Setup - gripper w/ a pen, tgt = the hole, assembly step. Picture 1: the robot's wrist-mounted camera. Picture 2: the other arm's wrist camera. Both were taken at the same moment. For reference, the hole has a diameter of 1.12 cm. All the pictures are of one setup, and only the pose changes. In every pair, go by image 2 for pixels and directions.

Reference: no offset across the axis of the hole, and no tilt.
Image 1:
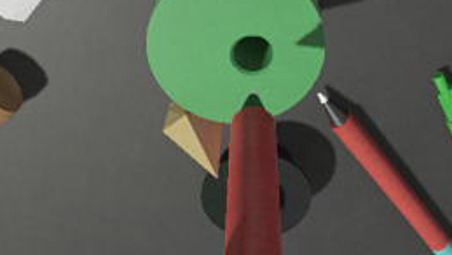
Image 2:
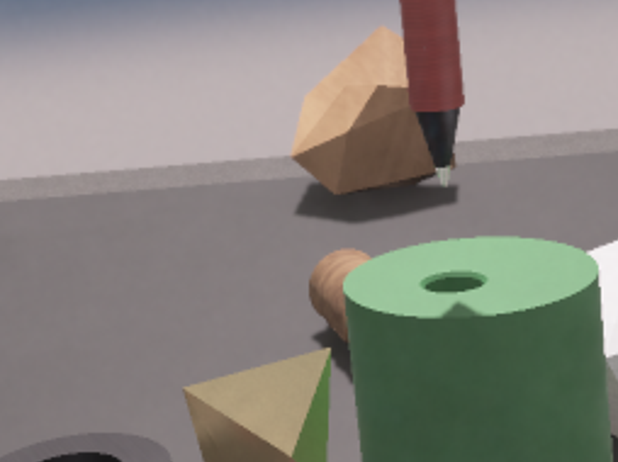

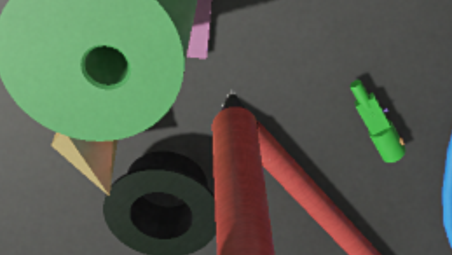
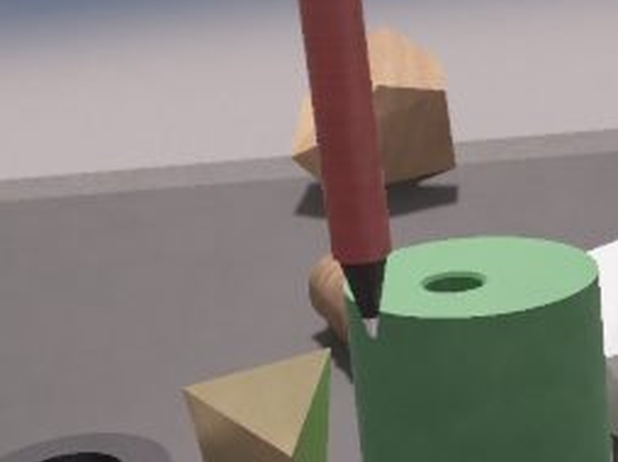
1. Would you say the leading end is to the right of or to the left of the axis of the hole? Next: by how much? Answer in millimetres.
Left, 15.1 mm
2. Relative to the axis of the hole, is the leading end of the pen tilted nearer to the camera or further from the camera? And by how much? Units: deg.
Further, 4°
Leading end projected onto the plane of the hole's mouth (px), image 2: (373, 340)

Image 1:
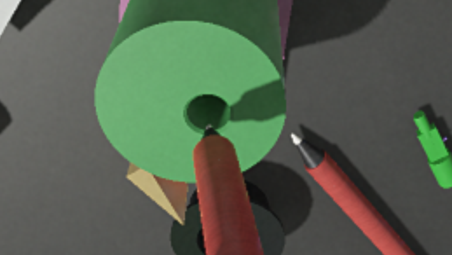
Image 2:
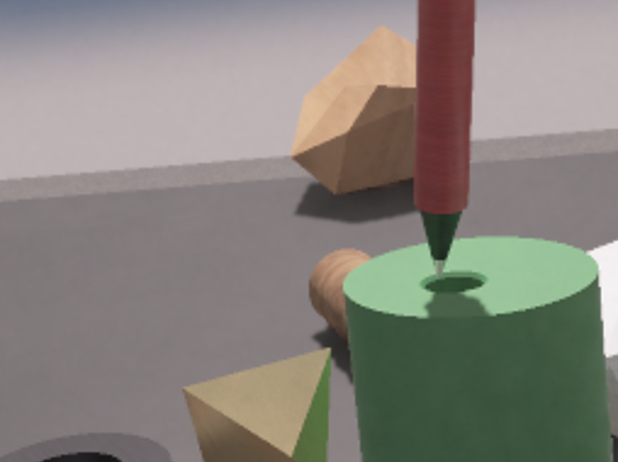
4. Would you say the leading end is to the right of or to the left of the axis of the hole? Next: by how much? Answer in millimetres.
Left, 2.6 mm
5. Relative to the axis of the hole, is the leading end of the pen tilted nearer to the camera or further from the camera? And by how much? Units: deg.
Further, 11°
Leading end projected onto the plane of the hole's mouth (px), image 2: (439, 281)

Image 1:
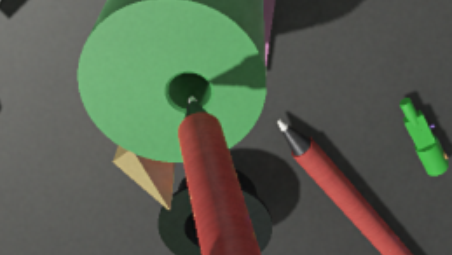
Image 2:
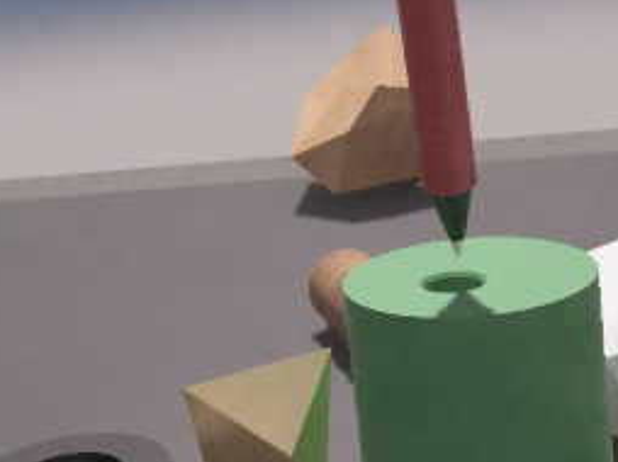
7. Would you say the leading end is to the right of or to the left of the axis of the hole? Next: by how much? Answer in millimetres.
Right, 1.5 mm
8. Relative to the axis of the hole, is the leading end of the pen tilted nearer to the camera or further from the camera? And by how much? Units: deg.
Further, 12°
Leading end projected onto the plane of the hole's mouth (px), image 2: (461, 283)
